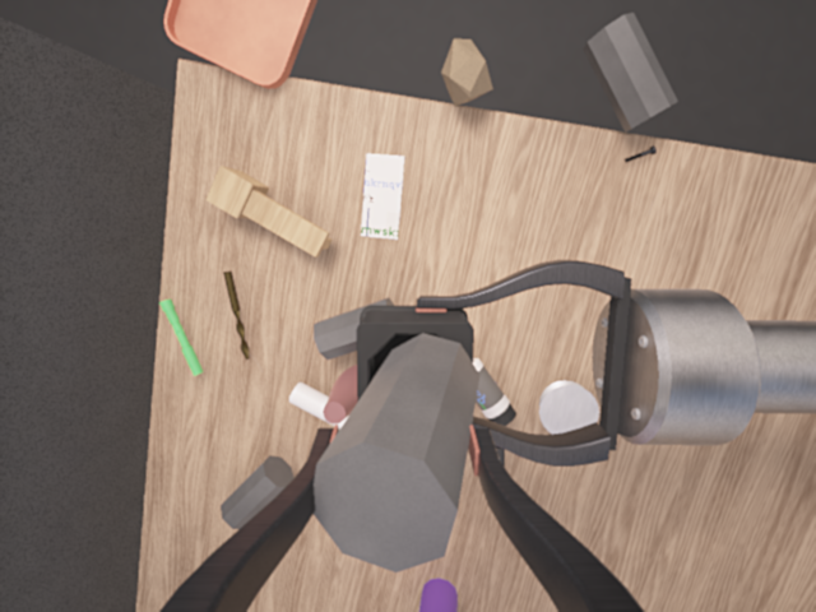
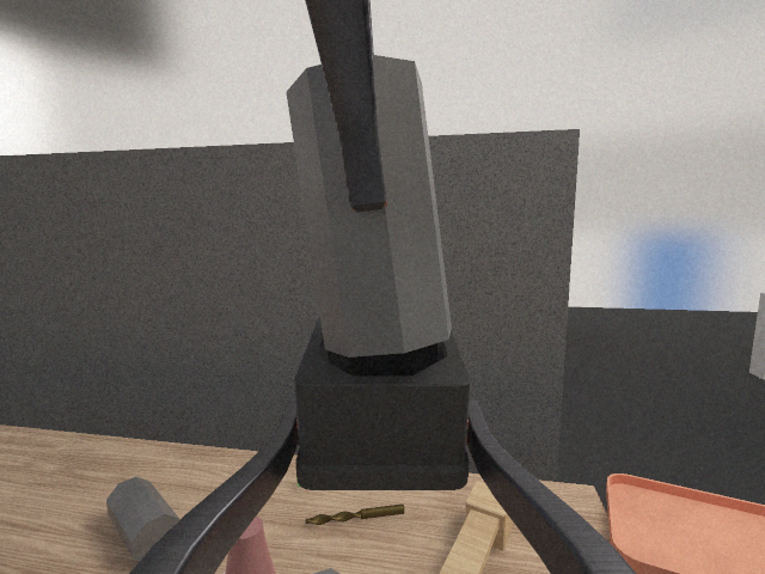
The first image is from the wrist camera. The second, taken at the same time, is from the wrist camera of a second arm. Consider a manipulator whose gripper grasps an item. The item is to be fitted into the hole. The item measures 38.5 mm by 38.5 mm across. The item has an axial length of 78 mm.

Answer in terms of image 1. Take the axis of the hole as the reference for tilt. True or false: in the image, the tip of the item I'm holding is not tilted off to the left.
True
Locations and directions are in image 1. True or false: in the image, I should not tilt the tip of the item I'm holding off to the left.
False
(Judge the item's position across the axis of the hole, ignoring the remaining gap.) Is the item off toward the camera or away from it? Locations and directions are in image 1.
toward
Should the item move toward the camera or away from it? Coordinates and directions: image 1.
away
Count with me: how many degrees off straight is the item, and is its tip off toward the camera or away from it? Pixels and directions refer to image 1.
6 degrees, toward the camera.
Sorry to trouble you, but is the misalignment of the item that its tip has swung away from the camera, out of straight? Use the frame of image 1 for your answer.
No
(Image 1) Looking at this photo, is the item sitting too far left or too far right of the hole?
It's sitting too far right.
